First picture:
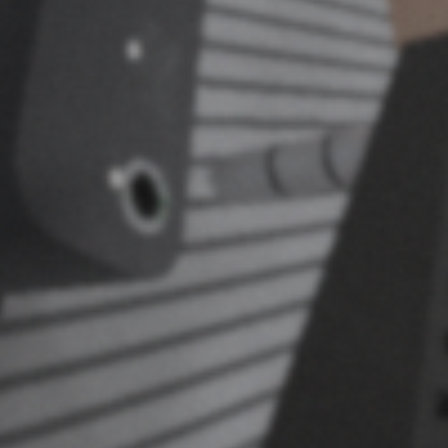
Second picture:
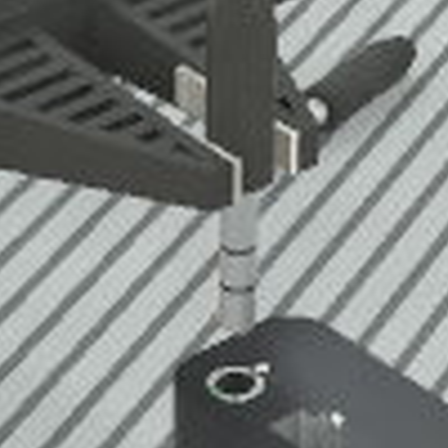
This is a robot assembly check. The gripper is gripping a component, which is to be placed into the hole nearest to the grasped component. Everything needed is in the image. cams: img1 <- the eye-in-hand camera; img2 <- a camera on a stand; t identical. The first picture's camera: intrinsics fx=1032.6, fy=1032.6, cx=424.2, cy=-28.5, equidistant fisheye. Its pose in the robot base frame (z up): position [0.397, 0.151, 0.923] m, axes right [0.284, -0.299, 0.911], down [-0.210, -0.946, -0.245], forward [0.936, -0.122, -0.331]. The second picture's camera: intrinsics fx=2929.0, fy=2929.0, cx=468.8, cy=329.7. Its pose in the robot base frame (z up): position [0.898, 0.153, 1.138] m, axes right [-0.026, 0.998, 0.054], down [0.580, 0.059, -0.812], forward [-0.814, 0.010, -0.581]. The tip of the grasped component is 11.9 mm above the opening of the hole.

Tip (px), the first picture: [219, 181]
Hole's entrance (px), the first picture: [144, 196]
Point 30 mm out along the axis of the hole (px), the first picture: [348, 158]
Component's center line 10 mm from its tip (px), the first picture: [287, 168]
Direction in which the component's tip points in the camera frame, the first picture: [-0.91, 0.25, 0.34]
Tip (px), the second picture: [237, 327]
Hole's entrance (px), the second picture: [235, 383]
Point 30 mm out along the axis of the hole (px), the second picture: [237, 236]
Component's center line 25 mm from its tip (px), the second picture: [239, 201]
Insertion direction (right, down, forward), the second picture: [-0.05, 0.81, 0.58]
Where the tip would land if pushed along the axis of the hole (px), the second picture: [236, 384]
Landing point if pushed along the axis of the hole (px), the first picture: [144, 194]
